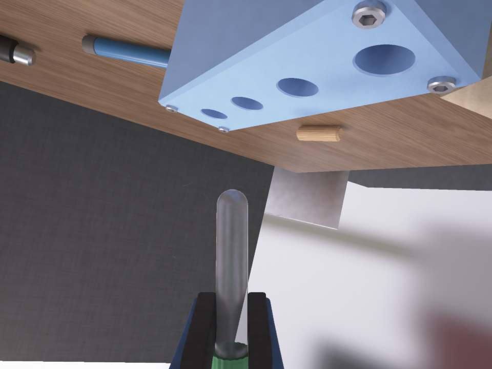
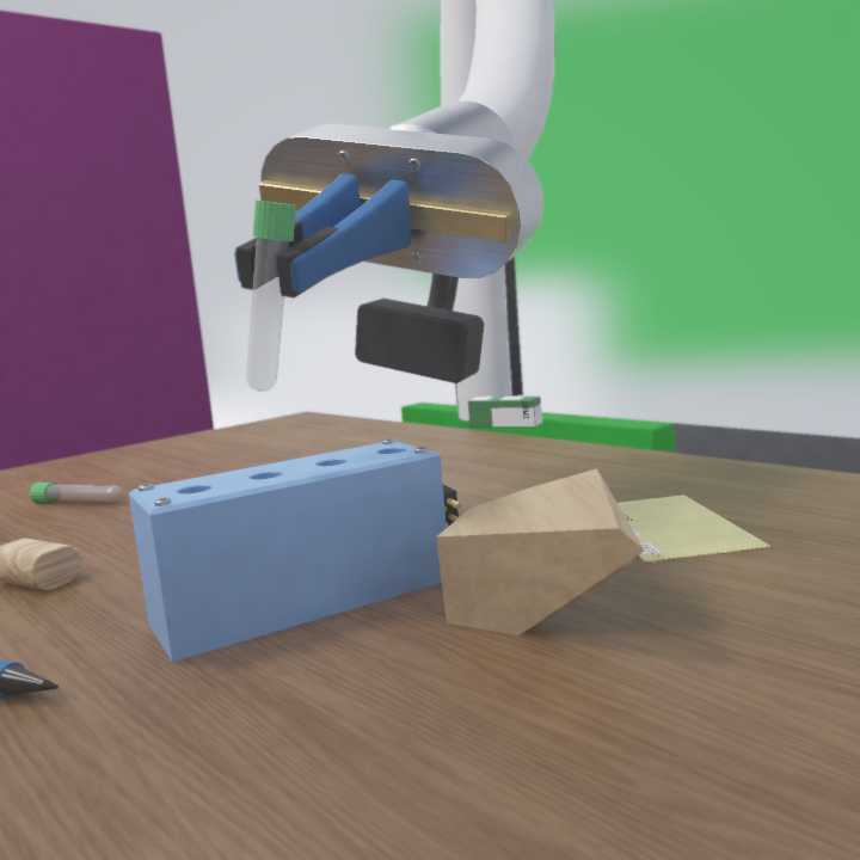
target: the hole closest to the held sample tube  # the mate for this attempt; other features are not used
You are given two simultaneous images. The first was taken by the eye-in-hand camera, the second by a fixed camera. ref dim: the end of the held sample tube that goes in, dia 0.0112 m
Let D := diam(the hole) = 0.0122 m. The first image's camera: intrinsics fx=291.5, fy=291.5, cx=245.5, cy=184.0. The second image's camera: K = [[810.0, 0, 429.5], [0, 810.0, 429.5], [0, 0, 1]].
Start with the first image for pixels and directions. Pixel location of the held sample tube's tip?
(232, 189)
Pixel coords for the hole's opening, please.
(247, 104)
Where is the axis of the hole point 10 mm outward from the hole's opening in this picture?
(241, 130)
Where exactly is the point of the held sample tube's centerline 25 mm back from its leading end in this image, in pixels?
(232, 260)
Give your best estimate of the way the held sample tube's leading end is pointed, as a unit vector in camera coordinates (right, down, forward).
[0.00, -0.99, 0.11]
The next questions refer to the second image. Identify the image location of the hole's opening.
(266, 475)
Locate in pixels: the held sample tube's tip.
(260, 390)
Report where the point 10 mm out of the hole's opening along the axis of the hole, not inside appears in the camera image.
(262, 449)
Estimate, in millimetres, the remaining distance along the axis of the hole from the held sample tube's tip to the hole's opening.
32 mm
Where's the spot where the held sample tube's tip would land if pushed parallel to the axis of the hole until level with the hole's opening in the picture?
(270, 475)
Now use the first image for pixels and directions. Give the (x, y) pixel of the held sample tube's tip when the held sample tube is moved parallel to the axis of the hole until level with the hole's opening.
(252, 105)
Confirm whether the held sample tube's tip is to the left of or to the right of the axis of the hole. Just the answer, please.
right
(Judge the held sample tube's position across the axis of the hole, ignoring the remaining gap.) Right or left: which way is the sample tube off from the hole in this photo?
It's off to the right.
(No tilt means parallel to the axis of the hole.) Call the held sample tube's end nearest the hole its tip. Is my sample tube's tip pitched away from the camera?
Yes.
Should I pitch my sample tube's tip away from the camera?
No.
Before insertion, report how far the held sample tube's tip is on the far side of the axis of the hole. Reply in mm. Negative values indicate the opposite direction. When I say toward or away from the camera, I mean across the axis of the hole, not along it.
0
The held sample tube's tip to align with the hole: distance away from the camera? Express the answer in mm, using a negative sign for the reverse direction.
0
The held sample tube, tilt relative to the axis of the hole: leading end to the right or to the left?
left
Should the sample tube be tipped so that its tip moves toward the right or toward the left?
Its tip should move toward the right.
